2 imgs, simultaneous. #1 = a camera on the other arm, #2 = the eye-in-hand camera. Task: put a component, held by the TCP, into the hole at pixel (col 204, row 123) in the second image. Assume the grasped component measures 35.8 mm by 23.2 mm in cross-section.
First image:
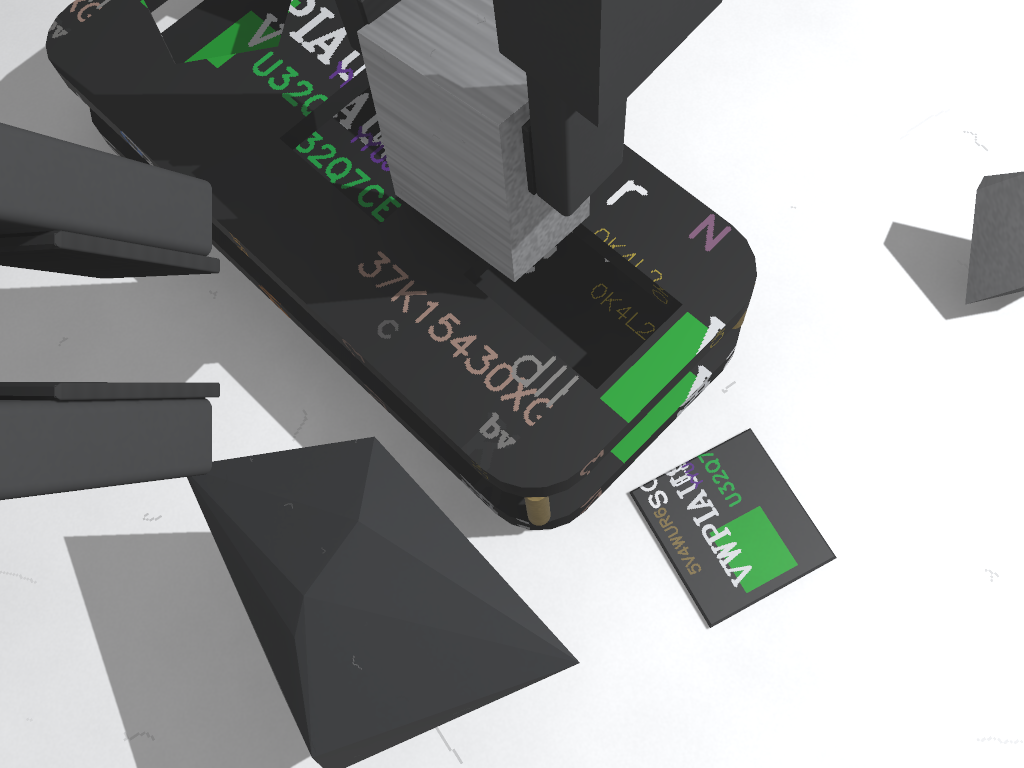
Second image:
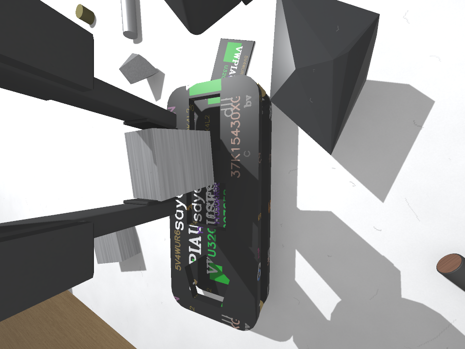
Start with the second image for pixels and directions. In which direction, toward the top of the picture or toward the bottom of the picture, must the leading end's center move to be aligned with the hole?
up
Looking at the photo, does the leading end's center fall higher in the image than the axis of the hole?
no
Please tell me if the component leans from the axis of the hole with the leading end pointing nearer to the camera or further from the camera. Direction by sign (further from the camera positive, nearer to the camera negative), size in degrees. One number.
-5
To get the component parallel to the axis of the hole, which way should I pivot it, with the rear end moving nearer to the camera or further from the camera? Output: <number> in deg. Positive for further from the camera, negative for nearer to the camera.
-5
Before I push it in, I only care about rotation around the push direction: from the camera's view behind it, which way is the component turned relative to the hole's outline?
Counterclockwise
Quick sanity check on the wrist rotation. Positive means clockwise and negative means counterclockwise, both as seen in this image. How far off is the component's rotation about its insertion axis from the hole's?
-2°
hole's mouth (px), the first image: (571, 289)
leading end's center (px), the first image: (491, 204)
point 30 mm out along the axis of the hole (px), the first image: (569, 213)
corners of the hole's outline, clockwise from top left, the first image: (463, 274), (548, 197), (682, 304), (596, 389)
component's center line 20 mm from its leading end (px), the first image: (483, 139)
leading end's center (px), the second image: (199, 158)
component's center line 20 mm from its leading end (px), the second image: (178, 161)
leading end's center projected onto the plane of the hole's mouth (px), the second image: (203, 158)
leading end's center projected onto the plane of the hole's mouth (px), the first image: (493, 217)
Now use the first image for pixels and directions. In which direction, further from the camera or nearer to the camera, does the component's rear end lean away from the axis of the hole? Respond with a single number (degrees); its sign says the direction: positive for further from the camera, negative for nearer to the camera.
+8
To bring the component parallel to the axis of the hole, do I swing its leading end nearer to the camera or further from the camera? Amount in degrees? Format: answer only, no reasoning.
8 deg further
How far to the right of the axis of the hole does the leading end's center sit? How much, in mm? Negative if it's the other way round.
-15.4
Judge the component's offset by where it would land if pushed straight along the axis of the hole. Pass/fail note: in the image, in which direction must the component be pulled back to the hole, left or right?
Right
